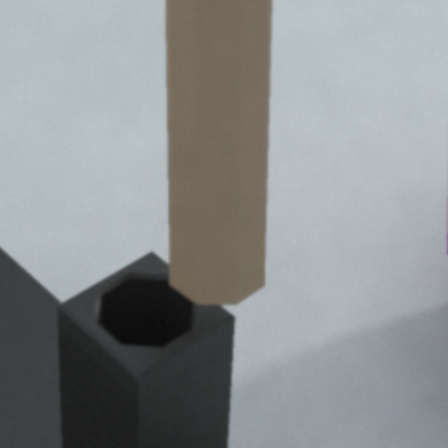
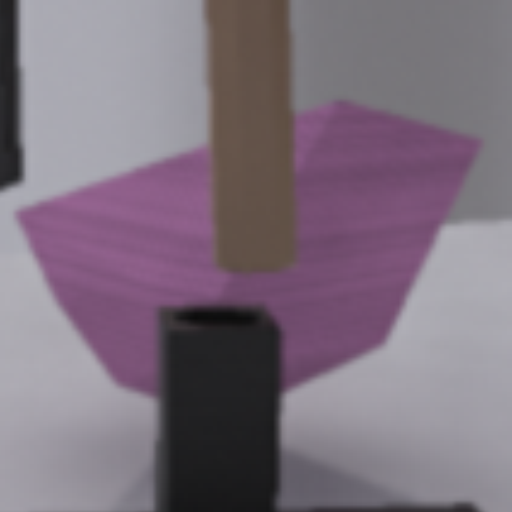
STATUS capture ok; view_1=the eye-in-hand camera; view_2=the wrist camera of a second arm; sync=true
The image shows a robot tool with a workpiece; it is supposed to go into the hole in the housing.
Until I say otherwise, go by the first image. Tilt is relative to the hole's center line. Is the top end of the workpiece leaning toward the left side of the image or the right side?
Left side
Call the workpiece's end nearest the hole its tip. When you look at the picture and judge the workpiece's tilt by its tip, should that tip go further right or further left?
The tip should go further left.
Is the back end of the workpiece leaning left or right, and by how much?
Left, 2°
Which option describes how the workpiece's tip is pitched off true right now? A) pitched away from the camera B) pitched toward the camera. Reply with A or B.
B
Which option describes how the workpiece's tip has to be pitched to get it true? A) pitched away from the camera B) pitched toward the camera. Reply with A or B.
A
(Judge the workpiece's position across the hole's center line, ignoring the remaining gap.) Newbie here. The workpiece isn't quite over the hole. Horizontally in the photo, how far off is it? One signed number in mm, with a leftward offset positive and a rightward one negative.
-8.7 mm
